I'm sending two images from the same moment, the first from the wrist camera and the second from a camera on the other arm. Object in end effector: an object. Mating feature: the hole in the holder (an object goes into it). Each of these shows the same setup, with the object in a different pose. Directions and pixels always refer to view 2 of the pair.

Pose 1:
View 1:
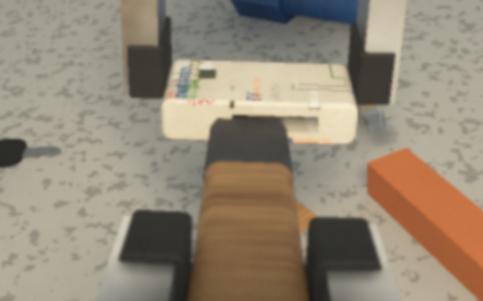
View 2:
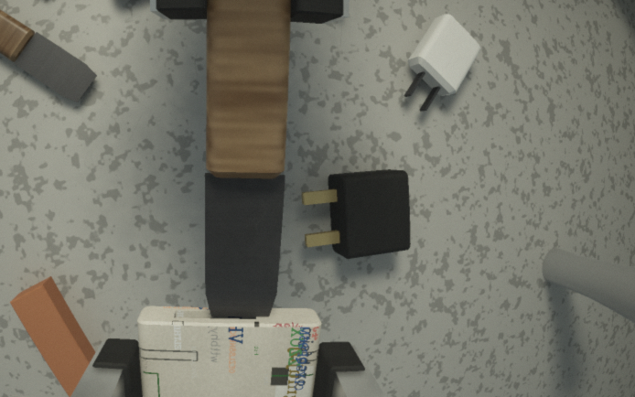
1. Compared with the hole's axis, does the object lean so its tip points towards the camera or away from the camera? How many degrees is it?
away, 9.6°

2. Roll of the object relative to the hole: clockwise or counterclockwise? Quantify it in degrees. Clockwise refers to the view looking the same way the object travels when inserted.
clockwise, 0.6°

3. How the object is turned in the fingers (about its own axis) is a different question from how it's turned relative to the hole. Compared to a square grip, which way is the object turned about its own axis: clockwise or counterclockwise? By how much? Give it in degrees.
0.0°

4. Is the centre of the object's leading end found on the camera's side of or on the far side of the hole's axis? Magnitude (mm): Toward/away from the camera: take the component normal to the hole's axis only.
camera's side, 0.9 mm

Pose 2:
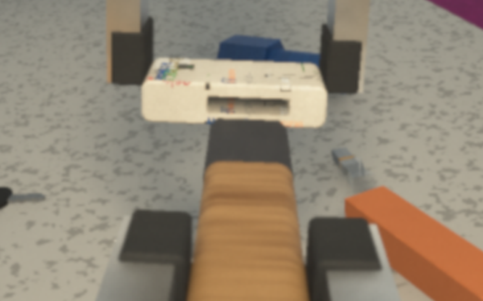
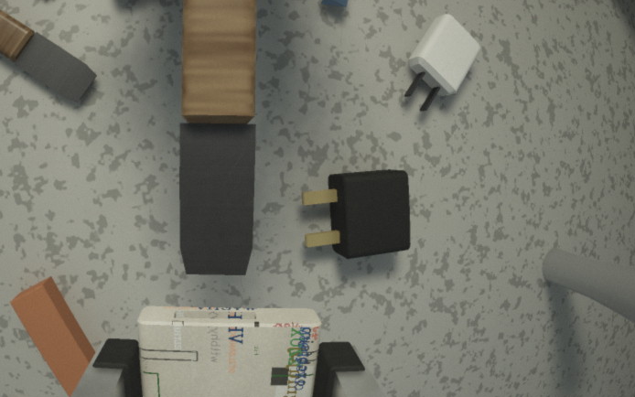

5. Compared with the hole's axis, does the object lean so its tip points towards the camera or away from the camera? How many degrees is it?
0.0°

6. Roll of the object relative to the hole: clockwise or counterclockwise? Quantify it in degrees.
0.0°

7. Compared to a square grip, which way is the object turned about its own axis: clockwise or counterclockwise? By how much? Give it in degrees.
0.0°

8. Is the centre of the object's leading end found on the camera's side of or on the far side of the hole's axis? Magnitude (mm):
0.0 mm
